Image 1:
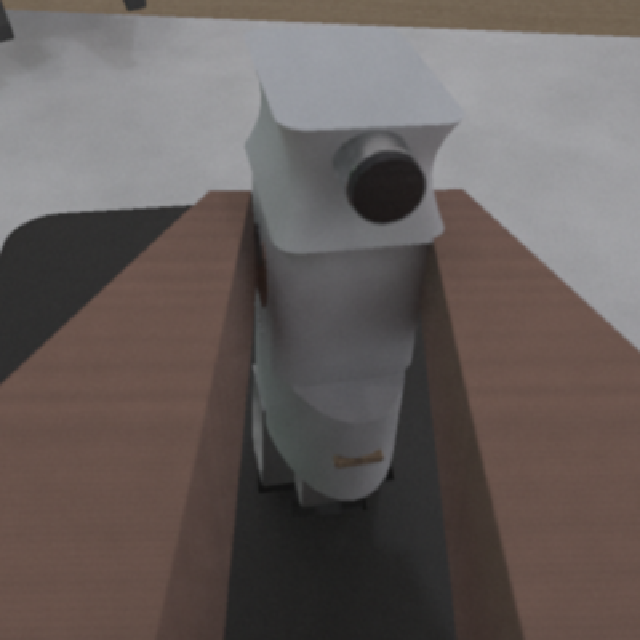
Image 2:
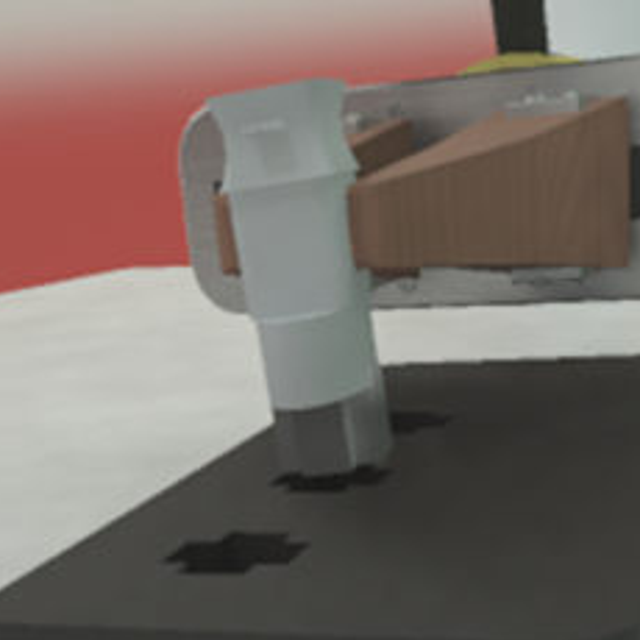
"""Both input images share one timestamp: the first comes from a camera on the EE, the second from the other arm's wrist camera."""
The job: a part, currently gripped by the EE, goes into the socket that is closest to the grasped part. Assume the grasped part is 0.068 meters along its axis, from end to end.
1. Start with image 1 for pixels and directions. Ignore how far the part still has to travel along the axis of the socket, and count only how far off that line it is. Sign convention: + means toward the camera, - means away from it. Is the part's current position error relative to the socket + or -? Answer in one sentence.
The error is +.

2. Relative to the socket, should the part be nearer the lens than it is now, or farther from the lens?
Farther

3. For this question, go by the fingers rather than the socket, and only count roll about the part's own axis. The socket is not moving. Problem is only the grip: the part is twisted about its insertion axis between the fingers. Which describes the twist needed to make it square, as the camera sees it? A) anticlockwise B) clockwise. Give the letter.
B

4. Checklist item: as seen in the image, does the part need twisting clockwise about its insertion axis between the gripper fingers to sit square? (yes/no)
Yes

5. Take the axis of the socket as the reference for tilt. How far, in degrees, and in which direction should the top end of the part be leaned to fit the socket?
4° to the left

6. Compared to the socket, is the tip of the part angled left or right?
Left.

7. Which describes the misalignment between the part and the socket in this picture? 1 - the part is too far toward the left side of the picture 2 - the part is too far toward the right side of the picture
1

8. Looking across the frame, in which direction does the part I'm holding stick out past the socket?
To the left.

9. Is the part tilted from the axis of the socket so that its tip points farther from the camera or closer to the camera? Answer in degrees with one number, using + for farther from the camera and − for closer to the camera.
0

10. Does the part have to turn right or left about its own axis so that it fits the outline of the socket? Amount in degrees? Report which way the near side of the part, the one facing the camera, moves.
7 degrees left

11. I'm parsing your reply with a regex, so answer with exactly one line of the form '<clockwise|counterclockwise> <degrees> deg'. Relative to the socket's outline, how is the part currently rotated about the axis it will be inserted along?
counterclockwise 7 deg

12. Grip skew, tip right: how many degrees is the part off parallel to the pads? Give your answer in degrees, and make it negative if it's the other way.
-4

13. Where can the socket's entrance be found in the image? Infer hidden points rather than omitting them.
[323, 457]

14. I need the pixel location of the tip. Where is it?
[317, 455]

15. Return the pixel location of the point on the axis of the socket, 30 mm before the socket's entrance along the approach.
[320, 325]

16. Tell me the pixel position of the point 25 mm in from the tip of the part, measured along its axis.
[326, 343]

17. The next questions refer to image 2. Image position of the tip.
[338, 461]

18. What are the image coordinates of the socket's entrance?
[331, 477]

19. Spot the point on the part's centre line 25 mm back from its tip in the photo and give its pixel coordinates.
[317, 332]

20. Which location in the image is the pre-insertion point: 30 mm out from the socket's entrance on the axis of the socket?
[317, 320]

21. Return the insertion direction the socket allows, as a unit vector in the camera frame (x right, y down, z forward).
[0.09, 0.93, 0.37]

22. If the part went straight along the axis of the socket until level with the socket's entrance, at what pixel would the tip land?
[339, 475]

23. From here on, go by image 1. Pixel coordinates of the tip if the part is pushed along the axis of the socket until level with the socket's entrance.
[318, 465]

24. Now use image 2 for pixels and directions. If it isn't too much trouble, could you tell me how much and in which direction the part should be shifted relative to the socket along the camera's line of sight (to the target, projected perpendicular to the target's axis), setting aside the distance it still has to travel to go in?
1.0 mm toward the camera
